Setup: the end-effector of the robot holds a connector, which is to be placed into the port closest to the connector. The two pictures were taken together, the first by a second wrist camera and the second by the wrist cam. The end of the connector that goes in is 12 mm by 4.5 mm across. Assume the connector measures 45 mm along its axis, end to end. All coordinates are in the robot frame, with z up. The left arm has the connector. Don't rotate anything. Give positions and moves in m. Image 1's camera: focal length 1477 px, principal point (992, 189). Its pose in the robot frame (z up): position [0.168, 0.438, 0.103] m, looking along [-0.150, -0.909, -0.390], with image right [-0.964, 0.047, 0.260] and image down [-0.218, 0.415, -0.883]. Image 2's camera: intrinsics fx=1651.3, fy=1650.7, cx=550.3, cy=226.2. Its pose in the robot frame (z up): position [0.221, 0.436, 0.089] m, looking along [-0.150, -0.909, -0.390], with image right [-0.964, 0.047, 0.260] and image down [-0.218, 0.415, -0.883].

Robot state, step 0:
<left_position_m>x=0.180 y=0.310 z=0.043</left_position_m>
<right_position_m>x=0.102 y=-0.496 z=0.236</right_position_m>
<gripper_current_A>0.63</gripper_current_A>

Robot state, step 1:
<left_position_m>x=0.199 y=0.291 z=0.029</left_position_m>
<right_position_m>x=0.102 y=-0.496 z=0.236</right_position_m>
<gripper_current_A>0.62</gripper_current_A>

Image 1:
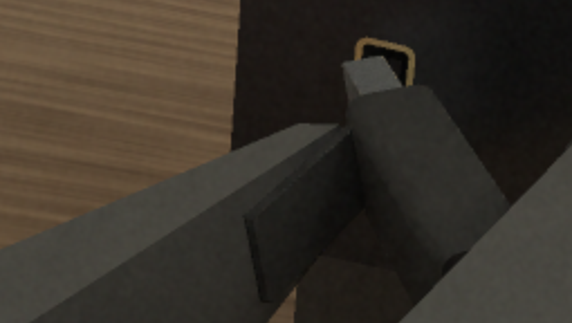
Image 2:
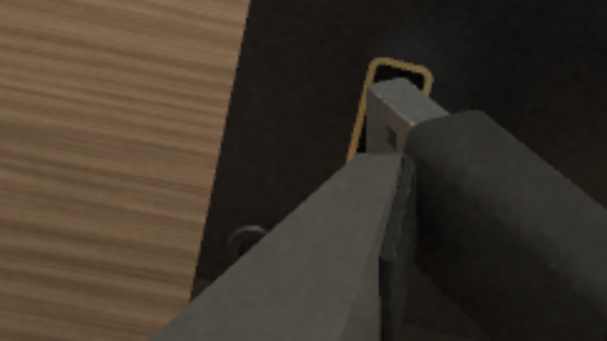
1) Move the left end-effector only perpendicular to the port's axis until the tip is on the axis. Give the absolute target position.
x=0.199 y=0.291 z=0.029
